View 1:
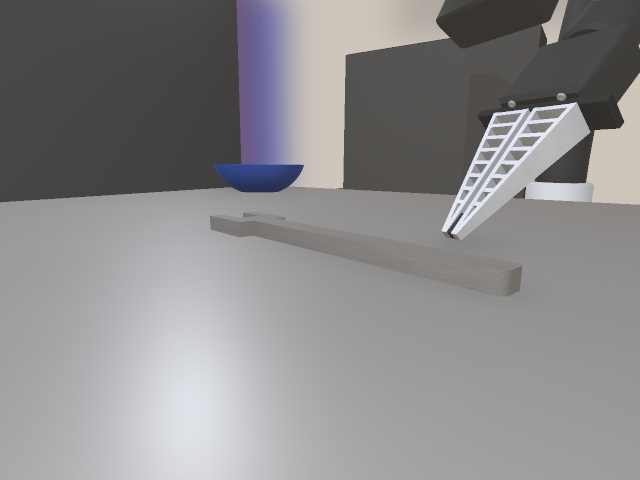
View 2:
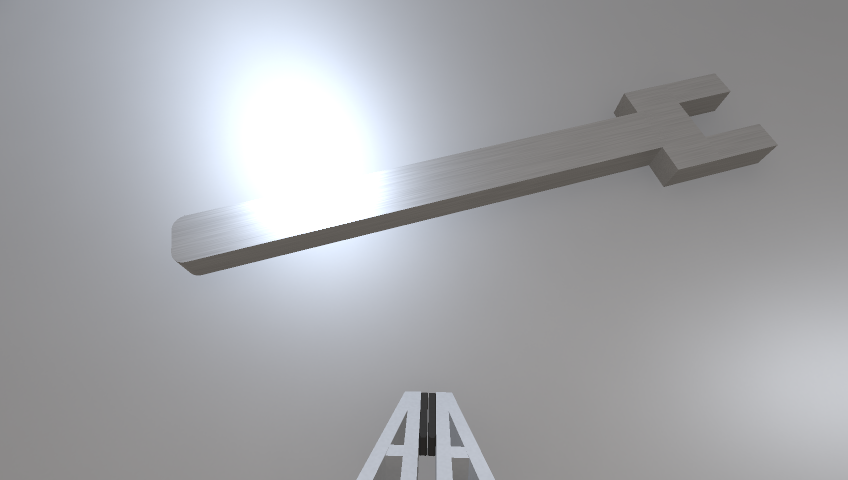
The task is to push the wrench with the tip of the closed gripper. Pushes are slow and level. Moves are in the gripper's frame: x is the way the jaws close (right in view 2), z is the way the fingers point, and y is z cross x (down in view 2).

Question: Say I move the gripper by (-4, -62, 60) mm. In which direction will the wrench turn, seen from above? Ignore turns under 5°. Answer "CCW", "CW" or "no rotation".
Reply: CW

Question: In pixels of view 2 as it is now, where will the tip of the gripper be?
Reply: (423, 148)

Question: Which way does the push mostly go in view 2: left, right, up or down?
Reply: up

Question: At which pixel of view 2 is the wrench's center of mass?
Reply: (507, 171)

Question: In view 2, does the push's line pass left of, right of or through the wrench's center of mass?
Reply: Left of it
